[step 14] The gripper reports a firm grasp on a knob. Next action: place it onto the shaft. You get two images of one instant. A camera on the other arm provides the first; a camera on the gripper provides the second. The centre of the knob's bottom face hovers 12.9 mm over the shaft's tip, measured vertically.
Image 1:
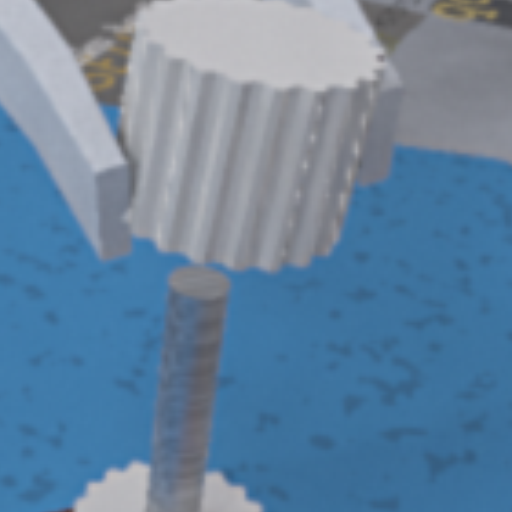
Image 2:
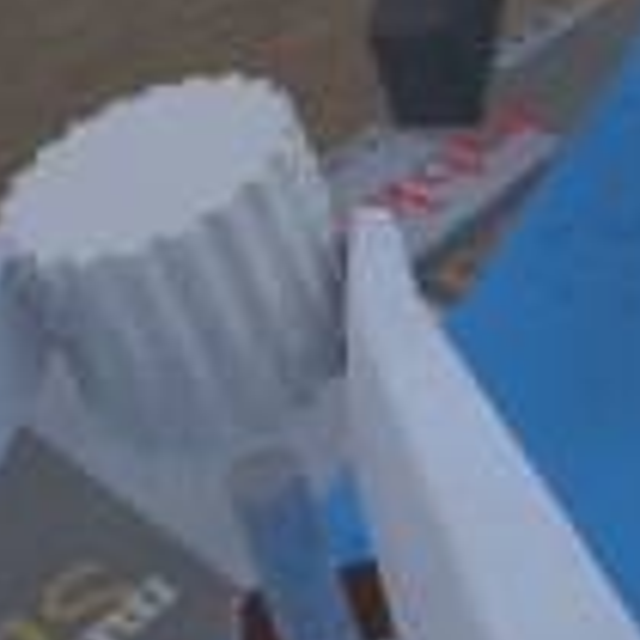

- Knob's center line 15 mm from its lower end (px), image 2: (175, 227)
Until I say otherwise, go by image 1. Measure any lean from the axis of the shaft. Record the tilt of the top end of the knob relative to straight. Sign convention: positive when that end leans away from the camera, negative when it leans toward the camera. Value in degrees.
2°
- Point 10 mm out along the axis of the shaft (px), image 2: (237, 398)
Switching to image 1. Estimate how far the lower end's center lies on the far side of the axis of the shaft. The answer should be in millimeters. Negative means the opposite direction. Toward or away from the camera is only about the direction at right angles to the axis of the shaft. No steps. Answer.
-3.6
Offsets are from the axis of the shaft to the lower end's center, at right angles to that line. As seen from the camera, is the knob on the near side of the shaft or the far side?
near
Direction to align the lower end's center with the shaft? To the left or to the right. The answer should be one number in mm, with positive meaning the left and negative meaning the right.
1.8
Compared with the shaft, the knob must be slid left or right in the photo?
Left
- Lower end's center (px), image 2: (231, 347)
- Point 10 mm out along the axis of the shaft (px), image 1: (207, 215)
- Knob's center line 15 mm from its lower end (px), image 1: (247, 98)
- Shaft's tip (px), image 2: (263, 474)
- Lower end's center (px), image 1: (222, 210)
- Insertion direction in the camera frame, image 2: [0.21, 0.87, 0.45]
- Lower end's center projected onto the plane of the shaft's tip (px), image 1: (211, 298)
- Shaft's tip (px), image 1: (199, 281)
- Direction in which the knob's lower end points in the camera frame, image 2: [0.30, 0.84, 0.44]
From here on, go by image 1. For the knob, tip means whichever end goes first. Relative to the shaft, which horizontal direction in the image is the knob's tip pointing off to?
Left
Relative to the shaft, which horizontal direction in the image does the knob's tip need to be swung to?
Right
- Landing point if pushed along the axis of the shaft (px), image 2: (265, 445)
